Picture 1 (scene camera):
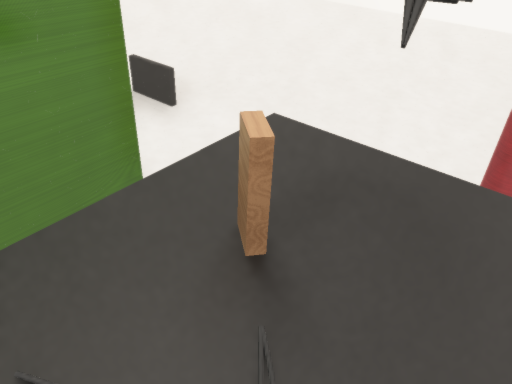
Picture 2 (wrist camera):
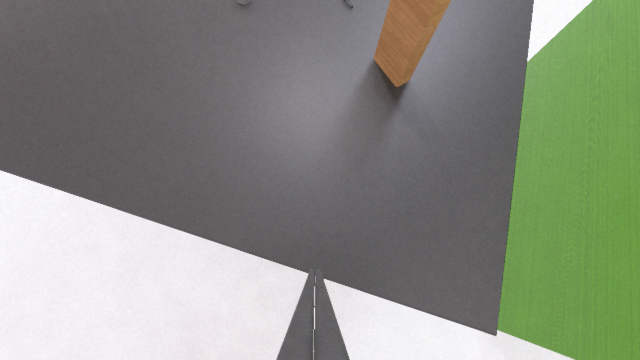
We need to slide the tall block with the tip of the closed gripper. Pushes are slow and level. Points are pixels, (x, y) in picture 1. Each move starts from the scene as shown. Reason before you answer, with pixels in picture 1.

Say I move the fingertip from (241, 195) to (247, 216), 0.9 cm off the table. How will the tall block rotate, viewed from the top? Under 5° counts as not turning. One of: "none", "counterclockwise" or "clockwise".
Center of mass: (253, 185)
The line of the push goes through the center of mass.
That leaves almost no lever to turn it.
Answer: none

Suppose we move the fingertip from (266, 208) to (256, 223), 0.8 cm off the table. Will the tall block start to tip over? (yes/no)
Center of mass: (253, 185)
The push is 0.8 cm up, and the edge of the base is 1.1 cm past the center of mass.
Tipping takes table friction over about 1.4, and most tables have less.
Answer: no
